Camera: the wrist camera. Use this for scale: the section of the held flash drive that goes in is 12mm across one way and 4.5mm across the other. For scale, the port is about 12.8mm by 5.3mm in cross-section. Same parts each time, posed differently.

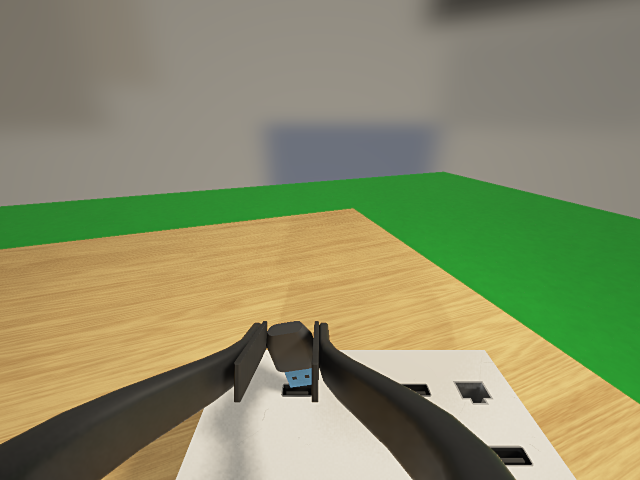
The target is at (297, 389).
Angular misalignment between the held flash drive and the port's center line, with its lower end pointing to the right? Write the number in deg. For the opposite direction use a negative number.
+12

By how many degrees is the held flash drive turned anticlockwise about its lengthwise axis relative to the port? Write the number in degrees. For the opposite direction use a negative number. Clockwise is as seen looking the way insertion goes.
0

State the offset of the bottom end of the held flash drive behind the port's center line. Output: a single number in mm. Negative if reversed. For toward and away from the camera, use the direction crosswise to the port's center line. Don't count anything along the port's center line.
-1.1

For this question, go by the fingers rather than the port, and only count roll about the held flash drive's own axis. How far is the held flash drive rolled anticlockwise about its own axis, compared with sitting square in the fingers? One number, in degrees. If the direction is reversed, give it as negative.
0

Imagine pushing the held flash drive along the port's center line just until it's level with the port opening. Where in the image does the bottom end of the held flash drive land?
(304, 391)

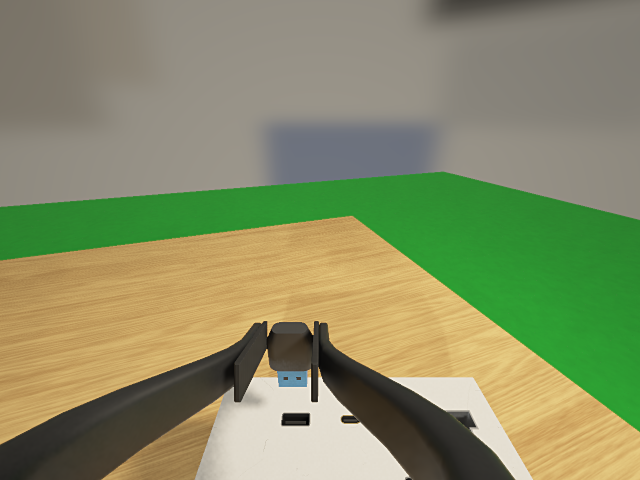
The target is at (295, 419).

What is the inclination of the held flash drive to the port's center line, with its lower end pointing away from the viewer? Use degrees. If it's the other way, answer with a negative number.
0

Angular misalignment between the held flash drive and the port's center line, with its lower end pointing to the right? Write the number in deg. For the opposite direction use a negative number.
0

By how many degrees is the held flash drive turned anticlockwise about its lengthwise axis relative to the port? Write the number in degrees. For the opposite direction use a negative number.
0

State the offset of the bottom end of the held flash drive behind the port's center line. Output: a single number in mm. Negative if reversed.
0.0

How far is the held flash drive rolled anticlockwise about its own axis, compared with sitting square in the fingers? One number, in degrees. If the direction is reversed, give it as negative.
0

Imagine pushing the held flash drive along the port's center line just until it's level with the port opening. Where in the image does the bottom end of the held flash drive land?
(295, 419)

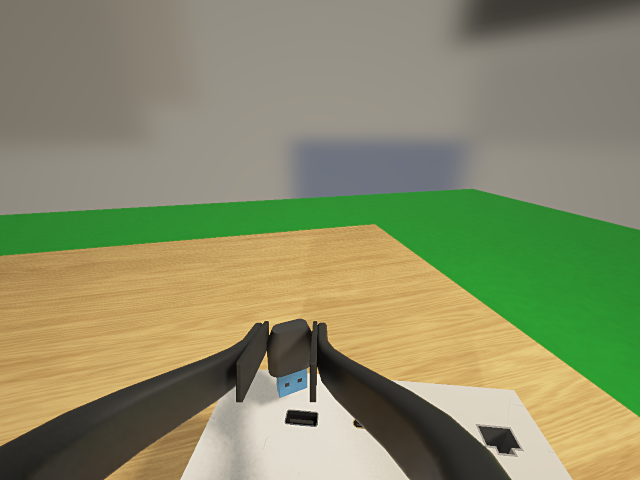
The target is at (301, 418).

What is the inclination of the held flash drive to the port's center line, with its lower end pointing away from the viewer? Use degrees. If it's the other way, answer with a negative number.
-4

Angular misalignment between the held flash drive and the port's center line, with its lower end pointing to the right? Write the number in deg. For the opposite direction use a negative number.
-1

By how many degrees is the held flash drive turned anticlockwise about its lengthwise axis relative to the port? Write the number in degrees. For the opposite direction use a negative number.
+29

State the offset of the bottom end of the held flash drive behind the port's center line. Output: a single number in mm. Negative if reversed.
+5.1

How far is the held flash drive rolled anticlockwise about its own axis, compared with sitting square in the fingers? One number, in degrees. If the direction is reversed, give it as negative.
+24

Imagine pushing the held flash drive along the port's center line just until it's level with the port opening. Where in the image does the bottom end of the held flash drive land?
(293, 407)

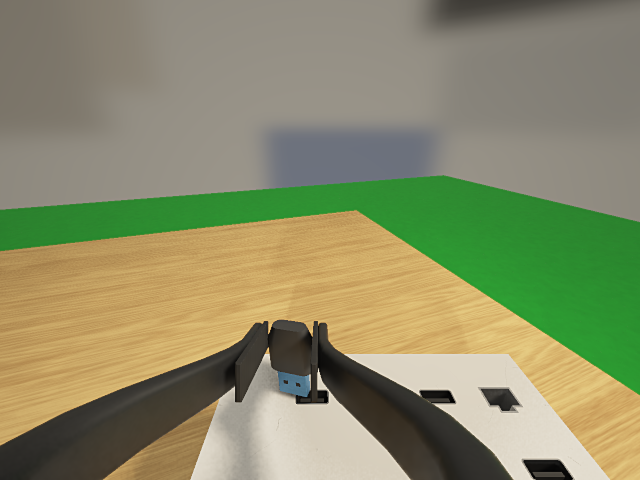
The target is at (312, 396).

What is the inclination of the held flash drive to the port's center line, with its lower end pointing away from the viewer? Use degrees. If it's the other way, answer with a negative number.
-8

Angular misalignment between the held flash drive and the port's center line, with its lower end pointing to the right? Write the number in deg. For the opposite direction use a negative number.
+2

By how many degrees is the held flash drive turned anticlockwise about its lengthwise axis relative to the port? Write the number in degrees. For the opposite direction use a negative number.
-17

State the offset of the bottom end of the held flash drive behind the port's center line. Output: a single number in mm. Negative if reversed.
+1.9

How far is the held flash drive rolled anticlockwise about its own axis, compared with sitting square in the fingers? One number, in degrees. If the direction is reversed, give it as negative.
-17

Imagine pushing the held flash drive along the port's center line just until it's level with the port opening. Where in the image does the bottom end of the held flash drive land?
(295, 393)

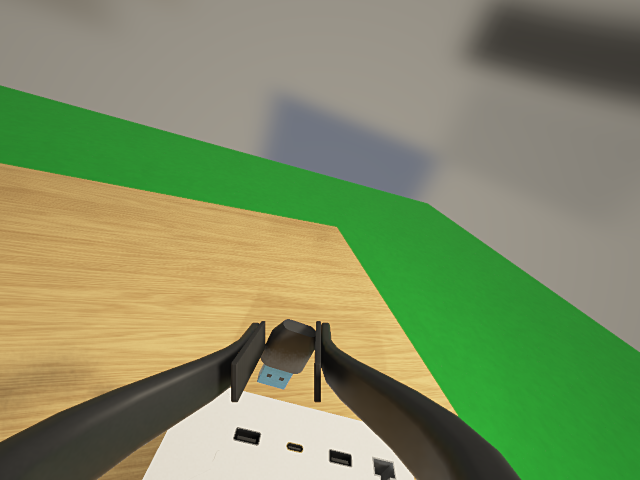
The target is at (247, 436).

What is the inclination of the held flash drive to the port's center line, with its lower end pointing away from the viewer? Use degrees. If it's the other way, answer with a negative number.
-6

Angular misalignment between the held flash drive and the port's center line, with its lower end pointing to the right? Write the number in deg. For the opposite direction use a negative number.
-4

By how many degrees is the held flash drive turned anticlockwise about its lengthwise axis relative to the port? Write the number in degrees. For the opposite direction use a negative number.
+2

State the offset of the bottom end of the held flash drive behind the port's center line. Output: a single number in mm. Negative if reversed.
-2.1

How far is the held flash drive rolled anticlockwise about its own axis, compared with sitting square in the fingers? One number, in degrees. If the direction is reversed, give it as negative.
+2

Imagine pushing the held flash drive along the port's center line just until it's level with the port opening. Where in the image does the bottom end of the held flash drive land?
(246, 441)

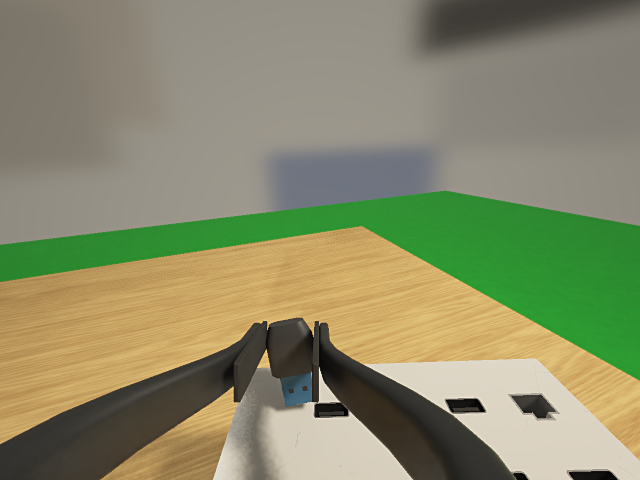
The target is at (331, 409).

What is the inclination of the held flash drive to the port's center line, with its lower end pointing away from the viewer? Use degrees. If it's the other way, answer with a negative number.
-19

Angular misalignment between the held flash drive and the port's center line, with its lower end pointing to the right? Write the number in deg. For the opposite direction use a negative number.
+7

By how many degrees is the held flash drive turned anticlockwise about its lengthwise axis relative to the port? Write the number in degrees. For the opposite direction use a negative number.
+1

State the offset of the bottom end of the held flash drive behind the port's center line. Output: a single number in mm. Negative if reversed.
+1.6

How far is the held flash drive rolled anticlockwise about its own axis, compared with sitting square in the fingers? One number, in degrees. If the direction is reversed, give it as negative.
-1

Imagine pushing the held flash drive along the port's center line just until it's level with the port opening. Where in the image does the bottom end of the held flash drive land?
(302, 408)

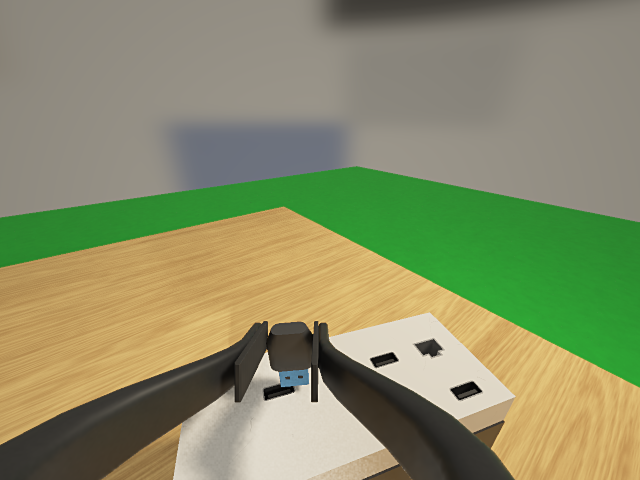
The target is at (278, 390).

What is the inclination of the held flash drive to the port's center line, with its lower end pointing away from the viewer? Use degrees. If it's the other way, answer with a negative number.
+1

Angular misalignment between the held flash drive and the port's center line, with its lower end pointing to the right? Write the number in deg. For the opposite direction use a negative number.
+2

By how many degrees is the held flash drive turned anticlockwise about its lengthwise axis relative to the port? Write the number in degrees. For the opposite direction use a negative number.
-13

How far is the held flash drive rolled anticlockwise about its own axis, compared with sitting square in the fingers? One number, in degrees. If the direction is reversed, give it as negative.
+4

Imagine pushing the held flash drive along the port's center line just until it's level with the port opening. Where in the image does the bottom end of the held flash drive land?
(295, 387)

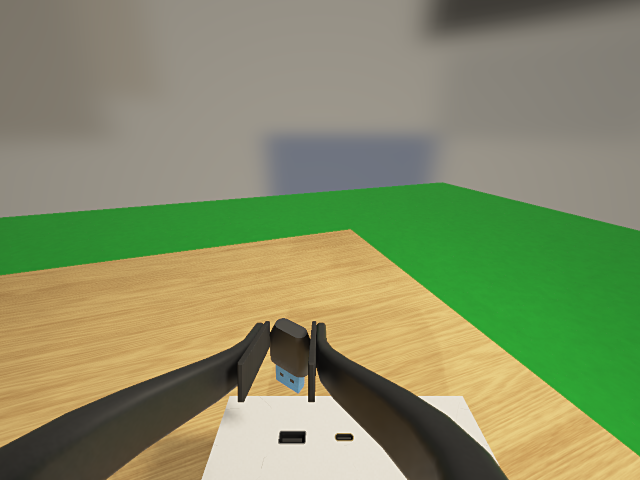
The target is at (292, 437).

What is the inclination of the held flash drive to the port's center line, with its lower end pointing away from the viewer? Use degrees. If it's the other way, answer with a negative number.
+3

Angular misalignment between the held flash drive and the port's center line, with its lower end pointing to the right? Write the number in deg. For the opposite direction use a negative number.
-3

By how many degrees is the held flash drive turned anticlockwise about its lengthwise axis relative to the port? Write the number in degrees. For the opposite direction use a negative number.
-31

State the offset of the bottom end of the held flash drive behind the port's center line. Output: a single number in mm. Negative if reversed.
-1.7

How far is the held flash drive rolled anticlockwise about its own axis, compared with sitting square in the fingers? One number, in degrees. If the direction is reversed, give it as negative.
-31

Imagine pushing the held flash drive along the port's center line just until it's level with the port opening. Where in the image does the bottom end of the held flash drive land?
(293, 440)
